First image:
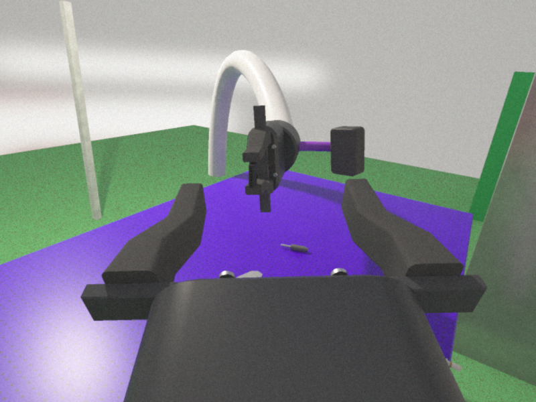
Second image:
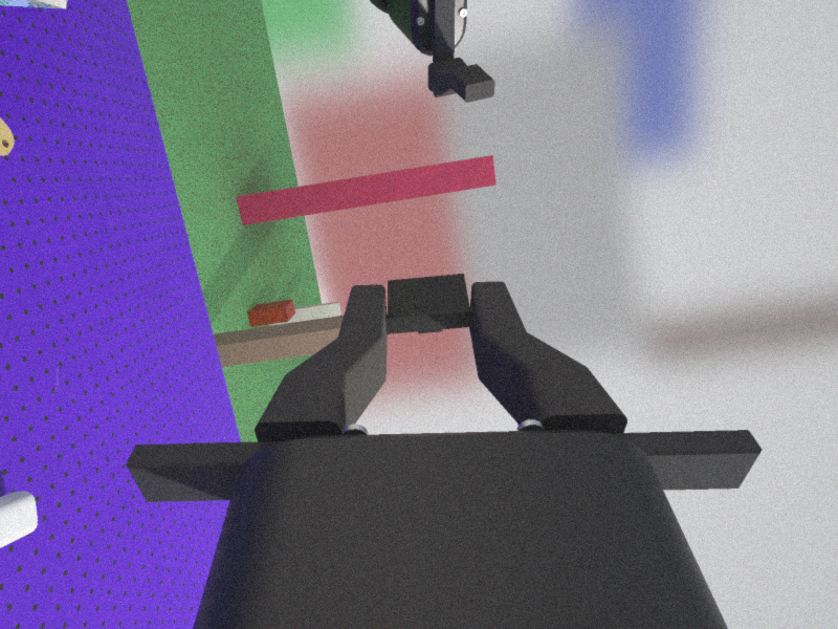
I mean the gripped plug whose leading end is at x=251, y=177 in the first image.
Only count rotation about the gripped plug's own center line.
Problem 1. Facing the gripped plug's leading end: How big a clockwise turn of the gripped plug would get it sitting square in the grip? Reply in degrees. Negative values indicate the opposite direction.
-4.3
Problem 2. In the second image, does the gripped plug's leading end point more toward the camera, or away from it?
Away
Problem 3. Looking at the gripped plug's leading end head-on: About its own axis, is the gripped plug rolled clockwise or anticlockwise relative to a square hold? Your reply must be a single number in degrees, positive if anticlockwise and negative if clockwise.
-4.3
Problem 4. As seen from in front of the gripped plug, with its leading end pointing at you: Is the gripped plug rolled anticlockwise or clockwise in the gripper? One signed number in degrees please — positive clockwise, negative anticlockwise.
+4.3
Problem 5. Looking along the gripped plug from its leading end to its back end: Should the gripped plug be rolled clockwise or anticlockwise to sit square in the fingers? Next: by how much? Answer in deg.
4.3° anticlockwise
